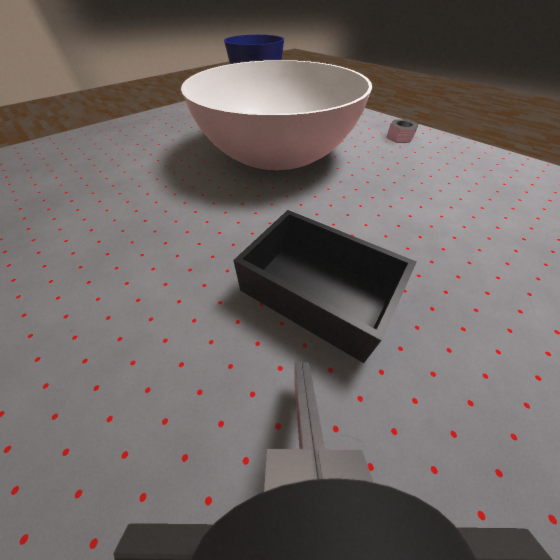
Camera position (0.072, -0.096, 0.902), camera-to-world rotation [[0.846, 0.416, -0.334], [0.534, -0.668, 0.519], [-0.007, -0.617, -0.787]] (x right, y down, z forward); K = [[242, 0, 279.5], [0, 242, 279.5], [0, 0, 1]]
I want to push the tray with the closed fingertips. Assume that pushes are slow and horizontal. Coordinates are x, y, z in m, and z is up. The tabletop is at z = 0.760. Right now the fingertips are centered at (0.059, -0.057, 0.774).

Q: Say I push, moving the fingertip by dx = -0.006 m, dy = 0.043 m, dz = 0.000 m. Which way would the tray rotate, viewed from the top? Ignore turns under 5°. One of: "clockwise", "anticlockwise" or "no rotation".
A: anticlockwise

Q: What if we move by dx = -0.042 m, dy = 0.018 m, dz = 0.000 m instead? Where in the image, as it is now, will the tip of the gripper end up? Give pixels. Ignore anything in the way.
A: (255, 309)

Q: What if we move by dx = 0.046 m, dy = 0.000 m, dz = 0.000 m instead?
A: (389, 427)
